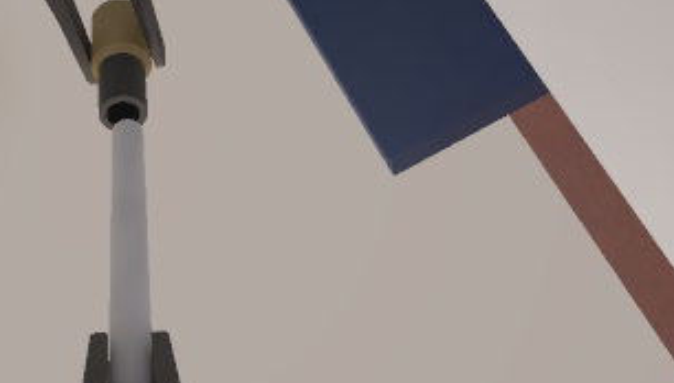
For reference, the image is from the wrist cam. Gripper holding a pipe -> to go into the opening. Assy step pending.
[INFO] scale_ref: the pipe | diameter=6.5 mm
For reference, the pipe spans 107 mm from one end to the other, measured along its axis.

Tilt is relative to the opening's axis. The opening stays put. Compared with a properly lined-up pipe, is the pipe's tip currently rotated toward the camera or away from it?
The tip is rotated 15° away from the camera.
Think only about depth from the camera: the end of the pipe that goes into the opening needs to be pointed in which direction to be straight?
Toward the camera
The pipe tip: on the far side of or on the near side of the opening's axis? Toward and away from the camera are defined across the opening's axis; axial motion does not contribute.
near side
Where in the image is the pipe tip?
(127, 133)
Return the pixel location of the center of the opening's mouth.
(123, 114)
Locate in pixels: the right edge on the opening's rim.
(140, 113)
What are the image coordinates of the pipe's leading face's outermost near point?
(127, 119)
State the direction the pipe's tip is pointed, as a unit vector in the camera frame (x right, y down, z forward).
[0.01, -0.49, 0.87]
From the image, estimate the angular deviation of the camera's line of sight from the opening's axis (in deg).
42
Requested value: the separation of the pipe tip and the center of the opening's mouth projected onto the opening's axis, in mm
8.4
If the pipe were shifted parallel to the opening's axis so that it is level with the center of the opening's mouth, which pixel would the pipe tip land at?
(126, 105)
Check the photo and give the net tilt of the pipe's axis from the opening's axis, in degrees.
15
